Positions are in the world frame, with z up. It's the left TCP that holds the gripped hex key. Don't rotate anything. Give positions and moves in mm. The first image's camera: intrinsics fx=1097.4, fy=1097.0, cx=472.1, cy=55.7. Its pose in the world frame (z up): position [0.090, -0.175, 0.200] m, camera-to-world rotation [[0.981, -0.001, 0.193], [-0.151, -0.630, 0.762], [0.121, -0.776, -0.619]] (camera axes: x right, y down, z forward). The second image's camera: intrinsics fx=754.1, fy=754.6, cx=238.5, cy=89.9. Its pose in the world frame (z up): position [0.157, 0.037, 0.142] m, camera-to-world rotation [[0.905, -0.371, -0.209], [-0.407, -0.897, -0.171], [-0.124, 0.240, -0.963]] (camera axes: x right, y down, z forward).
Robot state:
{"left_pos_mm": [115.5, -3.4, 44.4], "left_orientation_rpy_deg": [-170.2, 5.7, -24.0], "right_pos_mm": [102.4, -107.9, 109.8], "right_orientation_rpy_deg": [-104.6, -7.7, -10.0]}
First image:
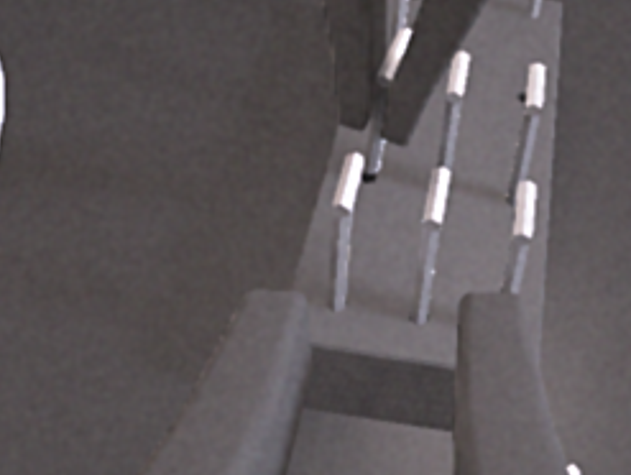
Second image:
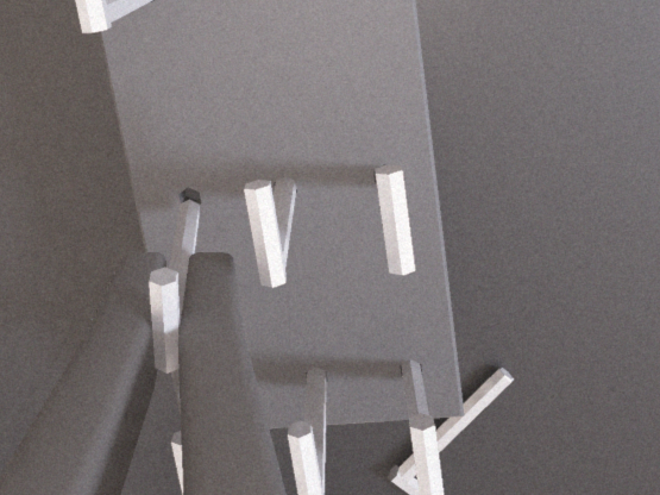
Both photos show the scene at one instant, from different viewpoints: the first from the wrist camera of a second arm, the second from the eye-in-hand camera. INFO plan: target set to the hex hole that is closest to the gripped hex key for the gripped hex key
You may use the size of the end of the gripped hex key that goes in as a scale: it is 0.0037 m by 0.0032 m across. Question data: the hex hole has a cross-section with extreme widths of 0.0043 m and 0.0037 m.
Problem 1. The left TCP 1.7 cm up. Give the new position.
[115.5, -3.4, 61.4]
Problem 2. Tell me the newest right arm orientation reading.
[-104.6, -7.7, -10.0]
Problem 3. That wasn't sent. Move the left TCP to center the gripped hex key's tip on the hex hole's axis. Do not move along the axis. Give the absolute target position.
[115.0, -2.9, 44.4]
